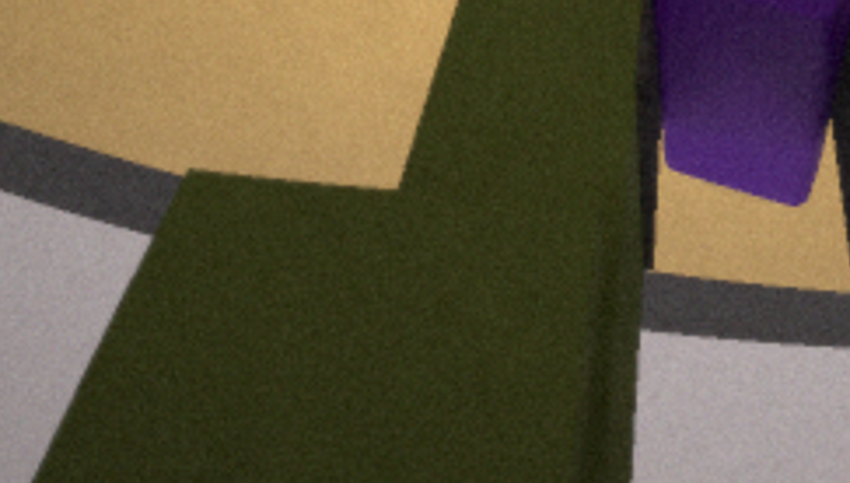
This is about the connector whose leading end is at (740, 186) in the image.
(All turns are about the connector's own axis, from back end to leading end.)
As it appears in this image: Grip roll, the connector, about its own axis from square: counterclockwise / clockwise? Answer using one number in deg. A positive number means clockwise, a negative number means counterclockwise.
19

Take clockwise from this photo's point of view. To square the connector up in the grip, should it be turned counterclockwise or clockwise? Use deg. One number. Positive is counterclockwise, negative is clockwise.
19

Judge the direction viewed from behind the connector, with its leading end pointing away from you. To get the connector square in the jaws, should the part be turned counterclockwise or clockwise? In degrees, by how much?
Counterclockwise, 19°

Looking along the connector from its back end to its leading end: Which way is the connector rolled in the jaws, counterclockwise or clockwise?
Clockwise
